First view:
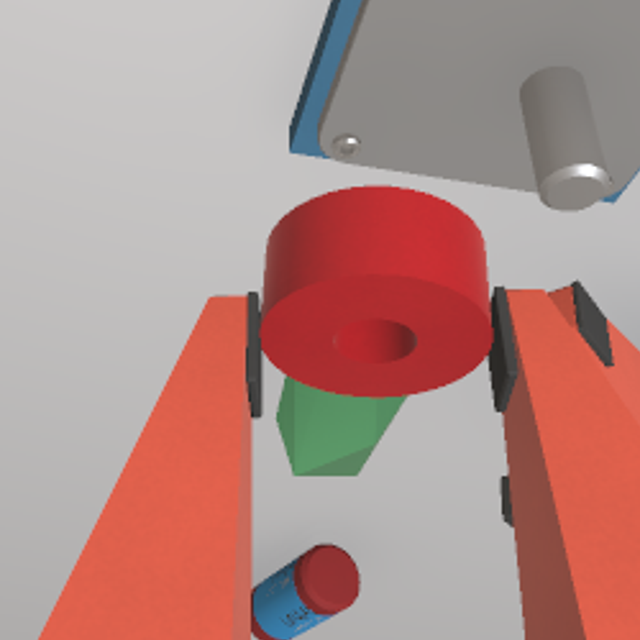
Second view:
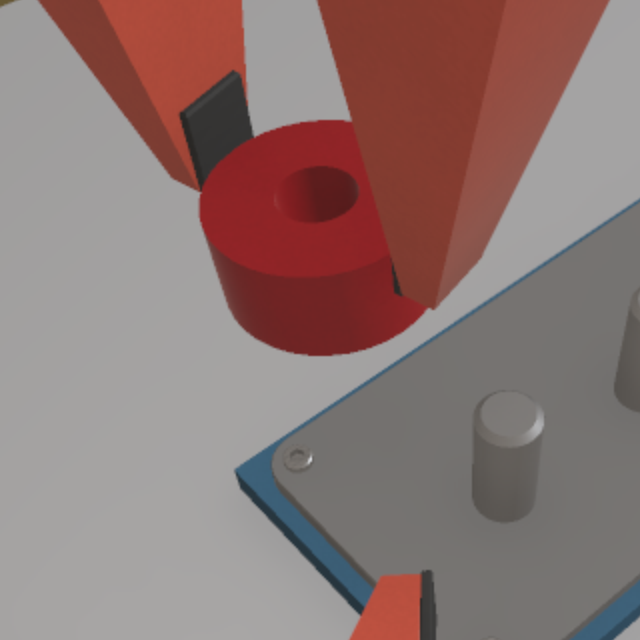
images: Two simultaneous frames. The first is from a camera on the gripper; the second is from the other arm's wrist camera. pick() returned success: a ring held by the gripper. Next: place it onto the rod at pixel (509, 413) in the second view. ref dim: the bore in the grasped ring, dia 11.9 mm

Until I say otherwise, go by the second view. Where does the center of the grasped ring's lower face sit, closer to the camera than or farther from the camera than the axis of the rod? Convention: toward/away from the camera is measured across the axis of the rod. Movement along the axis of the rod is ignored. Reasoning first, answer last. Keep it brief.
The second view: leading end at [333, 276], rod at [509, 413]
The first view: leading end at [375, 256], rod at [575, 194]
Let g be the gap along the axis, d the offset away from the second view's camera, and s the offset to the right in the second view
s ≈ -25.7 mm
In the second view it looks 19.1 mm out along the axis: 0.61 g + 0.78 d + 0.1 s = 19.1
In the first view it looks 2.2 mm out along the axis: 0.79 g - 0.59 d - 0.19 s = 2.2
Solving: g = 11.0 mm, d = 19.2 mm
=> Farther
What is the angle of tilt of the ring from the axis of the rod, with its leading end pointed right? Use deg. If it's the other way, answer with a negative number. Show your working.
Leading end at [333, 276]
10 mm back along its center line: [322, 223]
If it were straight, that would be at [325, 225]
The difference has a component of 2.8 px left
At about 6.98 px/mm, that's 2.8 / 6.98 = 0.4 mm
Its rear end leans asin(0.4 / 10) = 2° that way, so its leading end points right
=> 2
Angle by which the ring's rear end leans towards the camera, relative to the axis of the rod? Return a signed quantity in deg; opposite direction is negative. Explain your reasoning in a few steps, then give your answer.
If it were straight, the ring would be seen about 45° from end-on
It's seen about 48° from end-on
Its rear end leans 48 - 45 = 3° farther from the camera, so its leading end points closer to the camera
=> -3
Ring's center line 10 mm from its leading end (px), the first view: [375, 311]
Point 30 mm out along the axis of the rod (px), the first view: [612, 359]
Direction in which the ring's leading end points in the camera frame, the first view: [0.04, -0.82, 0.58]
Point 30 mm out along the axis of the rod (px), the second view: [517, 269]
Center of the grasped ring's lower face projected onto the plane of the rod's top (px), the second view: [340, 326]
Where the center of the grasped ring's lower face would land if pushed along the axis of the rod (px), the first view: [371, 199]
